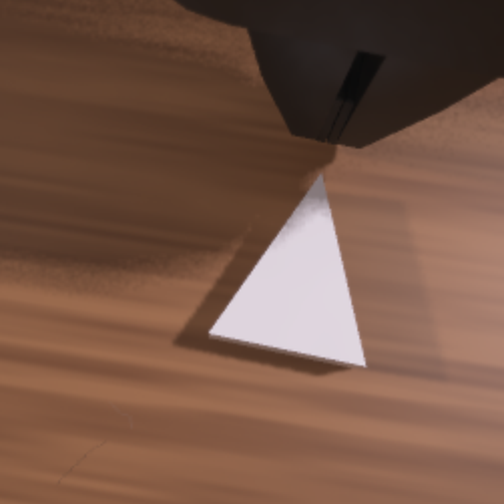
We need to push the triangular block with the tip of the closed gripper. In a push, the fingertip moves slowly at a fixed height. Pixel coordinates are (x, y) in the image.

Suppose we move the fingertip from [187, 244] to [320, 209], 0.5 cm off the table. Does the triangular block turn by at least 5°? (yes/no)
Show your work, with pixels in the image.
In the image, it goes mostly right.
The center of mass is at [295, 293].
The push's line passes above the center of mass.
Pushing right, above the center of mass, turns it clockwise.
Answer: yes
